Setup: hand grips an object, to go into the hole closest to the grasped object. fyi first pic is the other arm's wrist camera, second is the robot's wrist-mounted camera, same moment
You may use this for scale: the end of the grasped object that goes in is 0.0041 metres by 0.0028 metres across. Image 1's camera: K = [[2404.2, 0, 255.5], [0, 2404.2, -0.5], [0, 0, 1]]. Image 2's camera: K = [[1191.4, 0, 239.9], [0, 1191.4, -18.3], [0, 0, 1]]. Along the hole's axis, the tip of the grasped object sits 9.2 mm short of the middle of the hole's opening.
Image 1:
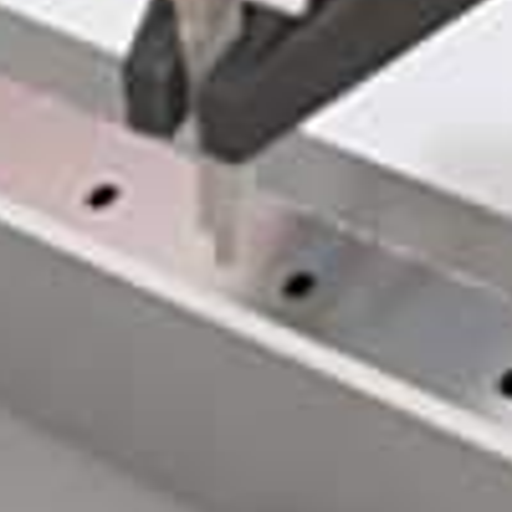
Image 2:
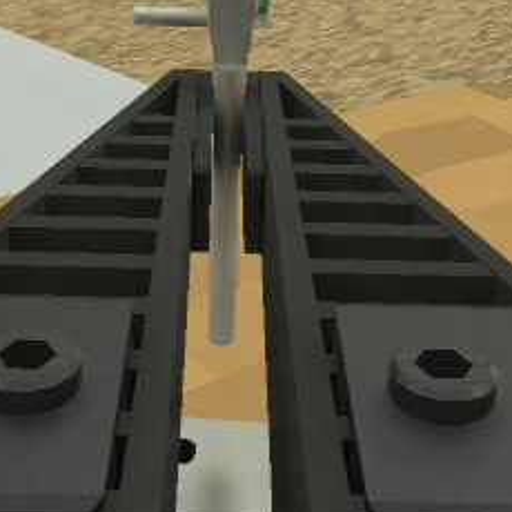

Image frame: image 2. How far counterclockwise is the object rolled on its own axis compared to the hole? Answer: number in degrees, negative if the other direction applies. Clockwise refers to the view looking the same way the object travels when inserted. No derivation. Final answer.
5

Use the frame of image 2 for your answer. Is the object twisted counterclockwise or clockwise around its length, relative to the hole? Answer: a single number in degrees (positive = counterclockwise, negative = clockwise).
5

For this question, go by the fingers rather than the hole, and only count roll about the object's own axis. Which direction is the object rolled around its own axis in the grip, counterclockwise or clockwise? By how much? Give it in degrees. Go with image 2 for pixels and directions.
0°

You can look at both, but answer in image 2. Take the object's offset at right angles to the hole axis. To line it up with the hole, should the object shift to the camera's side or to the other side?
the camera's side

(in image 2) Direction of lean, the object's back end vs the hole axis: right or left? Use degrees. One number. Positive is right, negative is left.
0
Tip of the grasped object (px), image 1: (228, 253)
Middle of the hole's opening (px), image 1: (298, 285)
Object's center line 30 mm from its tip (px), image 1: (211, 21)
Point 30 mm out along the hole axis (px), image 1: (288, 65)
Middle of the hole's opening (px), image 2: (180, 451)
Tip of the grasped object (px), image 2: (221, 336)
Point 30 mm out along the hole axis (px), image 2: (186, 182)
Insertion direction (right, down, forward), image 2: [-0.03, 0.97, 0.25]
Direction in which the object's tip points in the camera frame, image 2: [-0.03, 0.97, 0.25]
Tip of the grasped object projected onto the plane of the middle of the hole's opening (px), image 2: (218, 411)
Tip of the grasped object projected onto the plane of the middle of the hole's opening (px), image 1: (233, 317)

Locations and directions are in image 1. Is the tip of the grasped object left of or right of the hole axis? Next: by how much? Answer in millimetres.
Left, 7 mm
